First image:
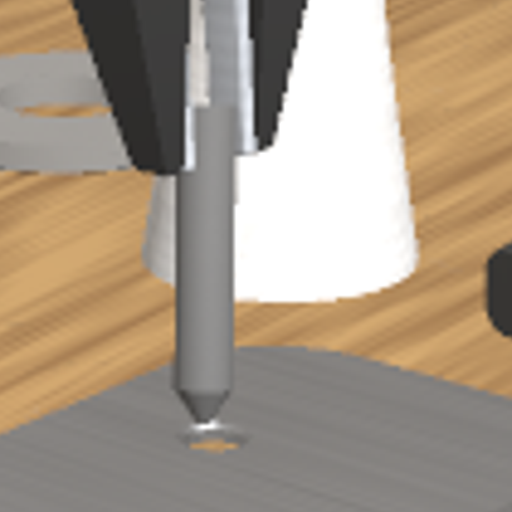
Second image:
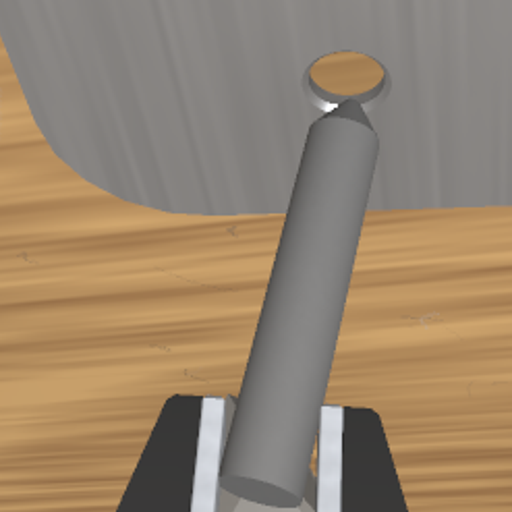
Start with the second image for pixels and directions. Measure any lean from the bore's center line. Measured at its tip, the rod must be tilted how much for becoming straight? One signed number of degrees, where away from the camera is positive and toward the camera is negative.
+10.3°

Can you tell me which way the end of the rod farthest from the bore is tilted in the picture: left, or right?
Left

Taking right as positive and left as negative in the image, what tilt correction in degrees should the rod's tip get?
-10.6°

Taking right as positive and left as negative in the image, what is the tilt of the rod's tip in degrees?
10.6°

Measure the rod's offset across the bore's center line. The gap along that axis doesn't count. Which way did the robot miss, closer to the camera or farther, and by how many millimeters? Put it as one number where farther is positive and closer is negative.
+1.1 mm

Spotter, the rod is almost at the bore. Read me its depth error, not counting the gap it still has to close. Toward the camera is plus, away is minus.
-1.1 mm
